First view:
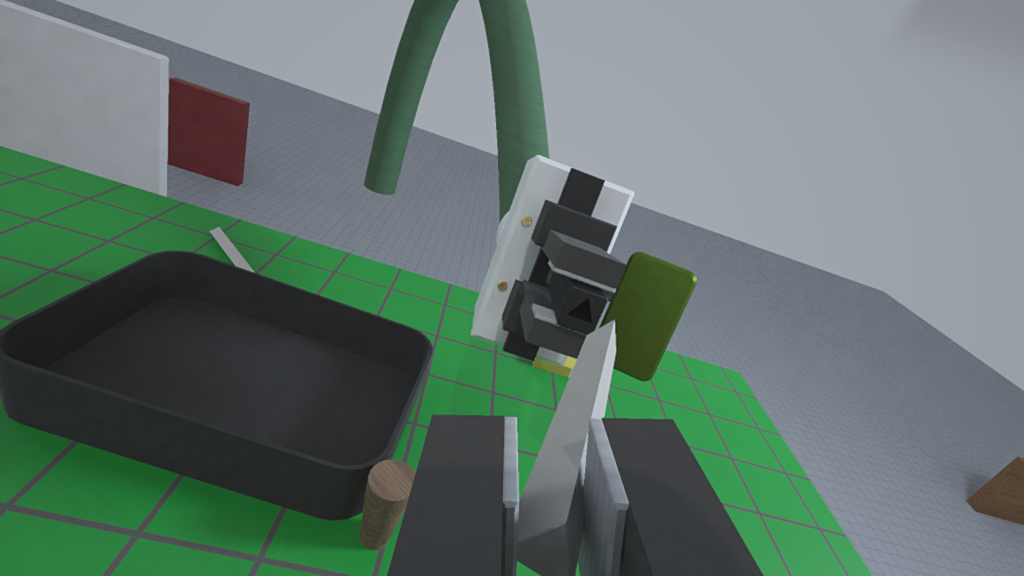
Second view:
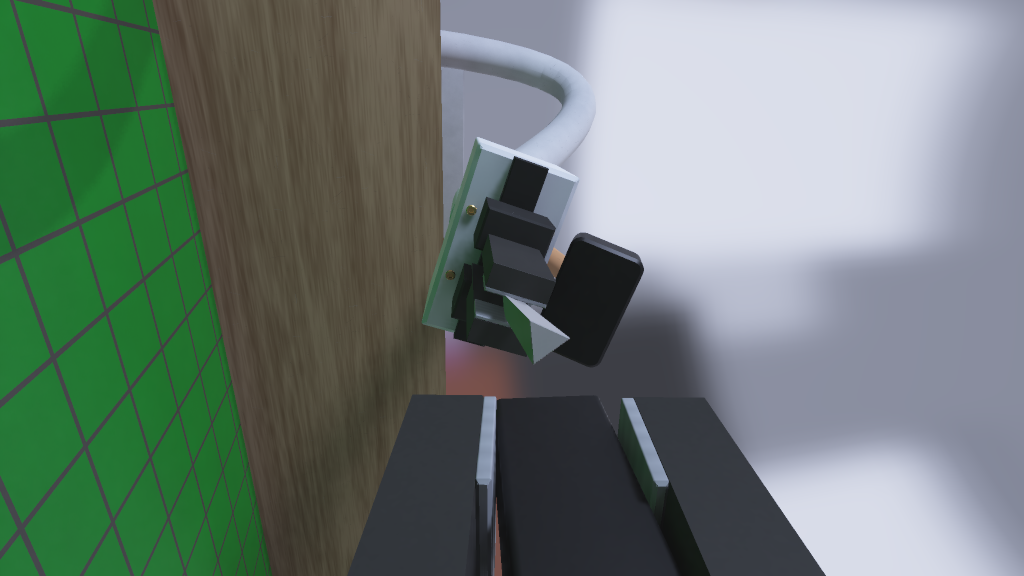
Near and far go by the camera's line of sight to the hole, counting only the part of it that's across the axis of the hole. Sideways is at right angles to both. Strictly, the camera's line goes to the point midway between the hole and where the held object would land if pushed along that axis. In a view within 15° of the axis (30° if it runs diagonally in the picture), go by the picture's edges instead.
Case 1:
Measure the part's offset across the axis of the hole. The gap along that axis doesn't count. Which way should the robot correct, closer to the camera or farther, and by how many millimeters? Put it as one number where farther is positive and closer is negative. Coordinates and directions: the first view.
+2.4 mm
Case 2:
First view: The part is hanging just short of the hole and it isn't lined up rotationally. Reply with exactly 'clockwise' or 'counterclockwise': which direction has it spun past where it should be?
clockwise
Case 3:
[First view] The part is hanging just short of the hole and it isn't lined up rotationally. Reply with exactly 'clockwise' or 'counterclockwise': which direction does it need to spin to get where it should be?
counterclockwise
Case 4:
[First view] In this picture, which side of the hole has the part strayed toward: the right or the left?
It has strayed toward the right.
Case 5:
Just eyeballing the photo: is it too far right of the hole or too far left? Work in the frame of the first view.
It's too far right.
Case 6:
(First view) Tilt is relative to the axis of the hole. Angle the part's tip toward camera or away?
toward
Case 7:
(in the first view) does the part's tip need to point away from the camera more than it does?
no
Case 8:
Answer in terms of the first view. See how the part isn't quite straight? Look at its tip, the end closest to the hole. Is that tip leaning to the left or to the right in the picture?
Right
